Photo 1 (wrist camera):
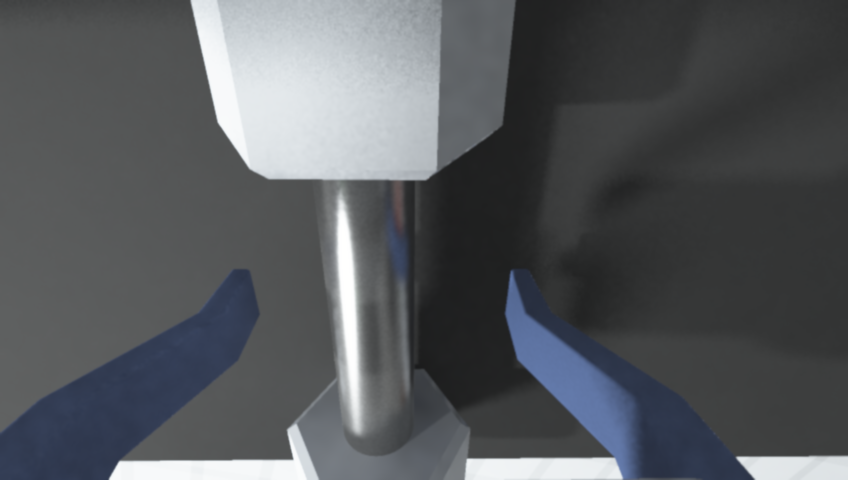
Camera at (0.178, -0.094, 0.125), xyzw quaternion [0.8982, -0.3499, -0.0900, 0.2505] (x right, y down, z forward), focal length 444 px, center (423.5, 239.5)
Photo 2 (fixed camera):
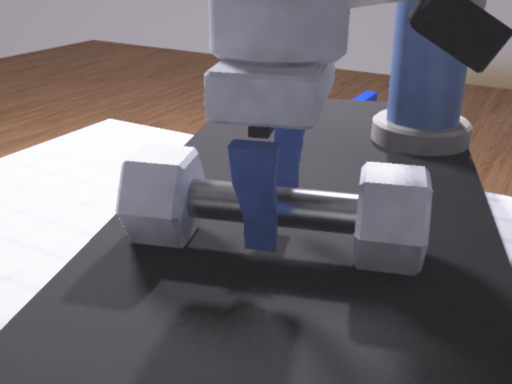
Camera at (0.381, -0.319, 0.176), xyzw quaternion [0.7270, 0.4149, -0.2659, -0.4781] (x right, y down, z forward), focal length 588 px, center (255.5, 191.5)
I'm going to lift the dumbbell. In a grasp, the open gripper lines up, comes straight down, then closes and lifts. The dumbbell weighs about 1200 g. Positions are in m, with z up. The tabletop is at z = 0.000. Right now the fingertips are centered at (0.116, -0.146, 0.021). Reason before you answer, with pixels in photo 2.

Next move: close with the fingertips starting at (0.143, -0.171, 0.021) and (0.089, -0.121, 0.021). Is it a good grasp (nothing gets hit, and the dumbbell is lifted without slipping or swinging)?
Open fingertips: (261, 245) and (284, 192)
Their height above the table: 0.021 m
Way in: clear.
The fingers overlap it by 0.018 m from their tips.
Width at the pads: 0.023 m
Once gripped, the pads press on it head-on.
Weight: about 1200 g
Center of mass: (272, 205), 0.001 m horizontally from the middle of where it's gripped
The pads can hold that.
Answer: Yes
